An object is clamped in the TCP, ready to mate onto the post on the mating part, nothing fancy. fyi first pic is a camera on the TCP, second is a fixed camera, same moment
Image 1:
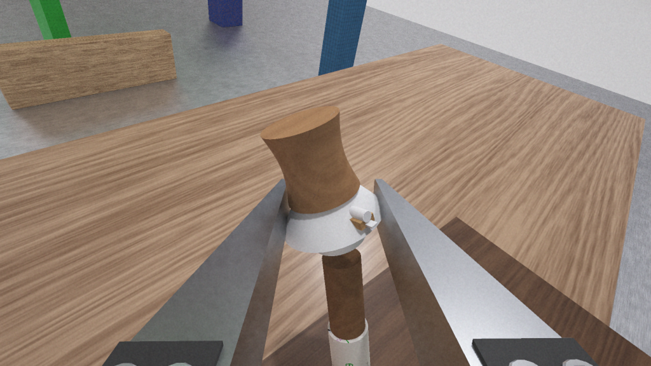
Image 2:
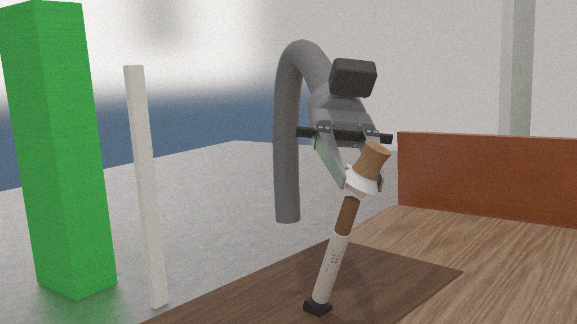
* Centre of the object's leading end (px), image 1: [339, 237]
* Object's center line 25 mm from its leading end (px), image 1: [322, 188]
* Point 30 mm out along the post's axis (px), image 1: [335, 196]
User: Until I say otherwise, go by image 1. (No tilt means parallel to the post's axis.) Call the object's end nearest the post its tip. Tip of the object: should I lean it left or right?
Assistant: Left.
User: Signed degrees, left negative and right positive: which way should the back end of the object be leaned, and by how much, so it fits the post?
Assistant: +11°
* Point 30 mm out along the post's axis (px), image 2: [360, 176]
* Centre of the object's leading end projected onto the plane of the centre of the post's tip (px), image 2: [352, 199]
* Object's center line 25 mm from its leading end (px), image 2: [365, 171]
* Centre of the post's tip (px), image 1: [341, 256]
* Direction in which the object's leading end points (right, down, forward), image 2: [-0.40, 0.85, 0.34]
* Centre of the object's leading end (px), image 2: [355, 191]
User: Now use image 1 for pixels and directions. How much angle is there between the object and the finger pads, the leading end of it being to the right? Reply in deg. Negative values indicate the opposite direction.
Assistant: 17
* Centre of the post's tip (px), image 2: [352, 200]
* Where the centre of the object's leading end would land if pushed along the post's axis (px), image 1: [341, 257]
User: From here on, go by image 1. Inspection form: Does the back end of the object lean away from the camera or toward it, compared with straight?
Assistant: The back end leans 4° toward the camera.
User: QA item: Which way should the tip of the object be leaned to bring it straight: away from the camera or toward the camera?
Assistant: The tip should be leaned 4° toward the camera.
